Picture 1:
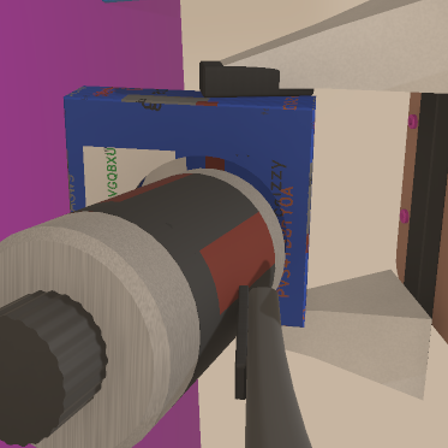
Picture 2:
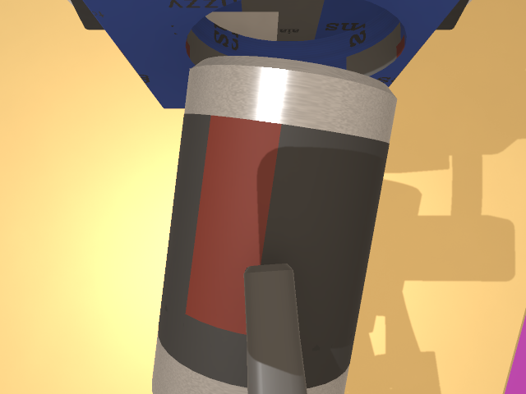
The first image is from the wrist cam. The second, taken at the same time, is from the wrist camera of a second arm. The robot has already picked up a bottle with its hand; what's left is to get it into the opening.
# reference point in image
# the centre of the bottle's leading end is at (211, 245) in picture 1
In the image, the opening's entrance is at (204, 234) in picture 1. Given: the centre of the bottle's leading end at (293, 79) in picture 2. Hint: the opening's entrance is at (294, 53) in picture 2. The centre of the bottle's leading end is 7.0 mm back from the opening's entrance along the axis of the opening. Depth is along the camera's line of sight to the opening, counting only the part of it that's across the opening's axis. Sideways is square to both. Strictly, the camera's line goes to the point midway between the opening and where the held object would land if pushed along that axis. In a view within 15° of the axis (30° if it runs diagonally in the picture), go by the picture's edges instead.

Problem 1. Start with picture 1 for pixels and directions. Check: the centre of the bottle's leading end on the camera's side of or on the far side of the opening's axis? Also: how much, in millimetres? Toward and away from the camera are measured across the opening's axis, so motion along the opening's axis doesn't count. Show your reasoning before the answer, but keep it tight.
Picture 1: leading end at (211, 245), opening at (204, 234)
Picture 2: leading end at (293, 79), opening at (294, 53)
Let g be the gap along the axis, d the offset away from picture 1's camera, and s the offset to the right in picture 1
s ≈ 3.0 mm
In picture 1 it looks 1.6 mm out along the axis: 0.44 g + 0.9 d - 0.02 s = 1.6
In picture 2 it looks 5.0 mm out along the axis: 0.91 g + 0.18 d - 0.37 s = 5.0
Solving: g = 7.0 mm, d = -1.6 mm
Answer: 1.6 mm to the camera's side

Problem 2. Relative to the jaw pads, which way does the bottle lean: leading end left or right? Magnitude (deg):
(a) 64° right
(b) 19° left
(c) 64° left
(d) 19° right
d

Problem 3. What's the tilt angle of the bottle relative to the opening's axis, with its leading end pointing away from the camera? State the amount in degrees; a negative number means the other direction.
3

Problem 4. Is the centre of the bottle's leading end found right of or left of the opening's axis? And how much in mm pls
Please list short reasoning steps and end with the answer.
Leading end at (211, 245), opening at (204, 234)
Gap along the axis ≈ 7.0 mm
Pushed straight in, it lands at (216, 234)
Its miss has a component of 10.7 px right
Scale that way ≈ 3.58 px/mm
Offset = 10.7 / 3.58 = 3.0 mm
Answer: 3.0 mm right

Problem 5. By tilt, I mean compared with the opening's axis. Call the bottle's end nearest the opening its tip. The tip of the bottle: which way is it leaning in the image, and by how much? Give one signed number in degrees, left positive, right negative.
-15°

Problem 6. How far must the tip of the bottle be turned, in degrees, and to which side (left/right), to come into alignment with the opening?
15 degrees, left

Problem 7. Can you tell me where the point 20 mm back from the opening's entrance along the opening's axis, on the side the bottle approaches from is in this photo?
(189, 267)

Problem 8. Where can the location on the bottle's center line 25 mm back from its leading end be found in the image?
(170, 272)

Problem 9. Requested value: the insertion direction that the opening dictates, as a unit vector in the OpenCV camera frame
[0.12, -0.28, 0.95]

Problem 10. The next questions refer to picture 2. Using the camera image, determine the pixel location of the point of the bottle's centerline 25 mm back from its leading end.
(275, 197)

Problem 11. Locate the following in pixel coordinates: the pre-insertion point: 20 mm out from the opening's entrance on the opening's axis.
(294, 144)

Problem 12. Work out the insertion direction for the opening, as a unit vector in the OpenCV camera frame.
[0.00, -0.99, 0.10]

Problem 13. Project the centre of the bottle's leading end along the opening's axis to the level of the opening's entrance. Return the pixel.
(293, 46)
